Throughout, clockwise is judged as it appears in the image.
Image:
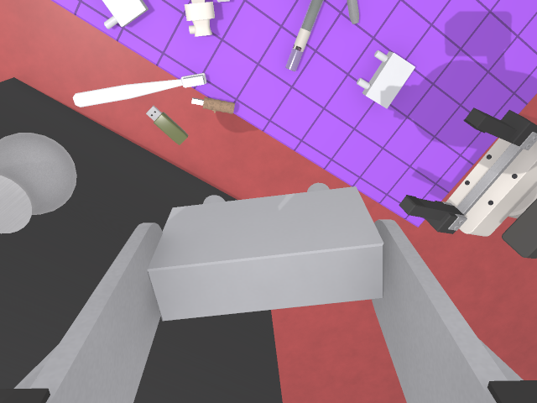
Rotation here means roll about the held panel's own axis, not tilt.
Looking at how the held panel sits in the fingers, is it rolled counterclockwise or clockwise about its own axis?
counterclockwise
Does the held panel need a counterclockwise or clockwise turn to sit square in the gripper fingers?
clockwise
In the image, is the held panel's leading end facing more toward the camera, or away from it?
away
